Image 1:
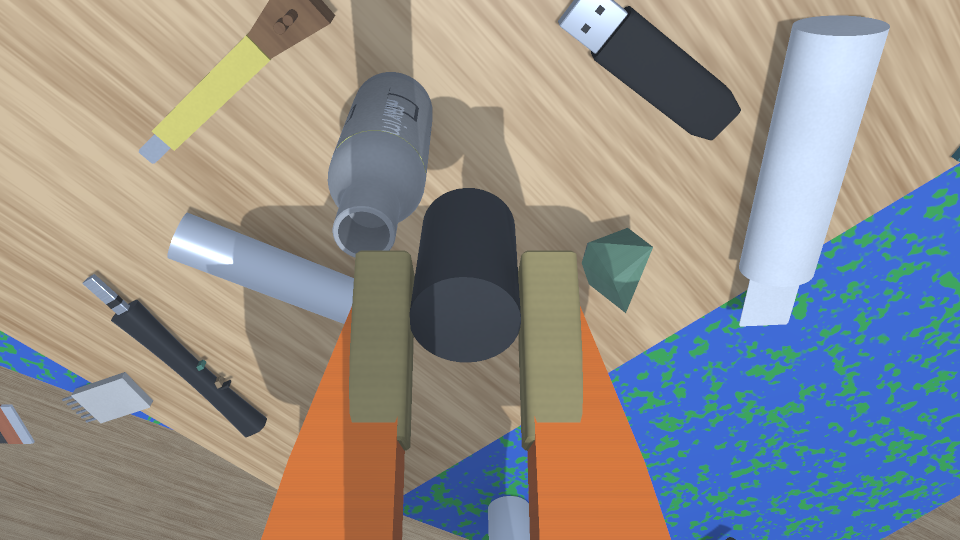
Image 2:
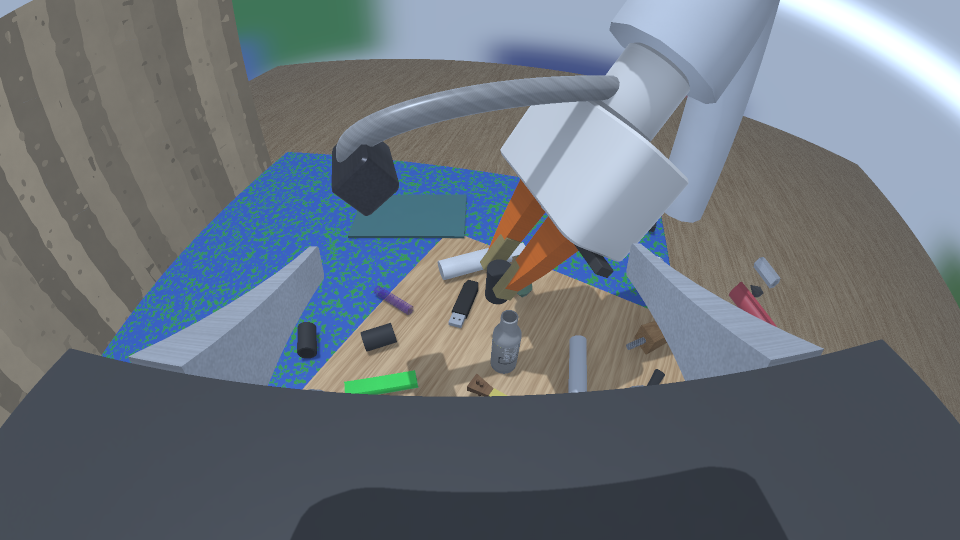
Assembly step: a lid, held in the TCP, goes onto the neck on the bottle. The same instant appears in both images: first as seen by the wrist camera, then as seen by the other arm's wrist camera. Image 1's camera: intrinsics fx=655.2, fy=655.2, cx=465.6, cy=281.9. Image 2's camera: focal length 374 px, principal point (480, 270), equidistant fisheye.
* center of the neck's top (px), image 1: (364, 234)
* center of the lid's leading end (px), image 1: (468, 227)
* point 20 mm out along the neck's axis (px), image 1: (349, 295)
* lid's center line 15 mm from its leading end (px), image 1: (466, 273)
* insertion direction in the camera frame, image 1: [0.00, -0.59, 0.81]
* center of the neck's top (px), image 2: (509, 316)
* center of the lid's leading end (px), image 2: (497, 295)
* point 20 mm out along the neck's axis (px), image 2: (511, 298)
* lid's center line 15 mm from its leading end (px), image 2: (498, 281)
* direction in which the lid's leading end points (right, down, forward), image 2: [-0.04, 0.68, 0.73]
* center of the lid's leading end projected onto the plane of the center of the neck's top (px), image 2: (497, 295)
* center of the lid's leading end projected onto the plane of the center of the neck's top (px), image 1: (468, 225)

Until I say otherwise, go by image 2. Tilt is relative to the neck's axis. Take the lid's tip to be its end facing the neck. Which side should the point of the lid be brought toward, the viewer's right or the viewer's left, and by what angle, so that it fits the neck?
The viewer's right, 2°

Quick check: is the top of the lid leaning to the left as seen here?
No.

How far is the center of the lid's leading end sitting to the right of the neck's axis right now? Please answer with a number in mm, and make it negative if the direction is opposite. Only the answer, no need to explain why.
-10.6

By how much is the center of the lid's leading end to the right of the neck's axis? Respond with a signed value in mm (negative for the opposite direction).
-10.6

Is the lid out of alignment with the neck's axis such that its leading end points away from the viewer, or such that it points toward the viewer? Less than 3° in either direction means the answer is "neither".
neither

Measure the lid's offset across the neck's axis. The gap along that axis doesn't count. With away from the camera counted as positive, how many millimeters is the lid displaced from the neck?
17.9 mm

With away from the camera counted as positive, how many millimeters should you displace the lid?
-17.9 mm
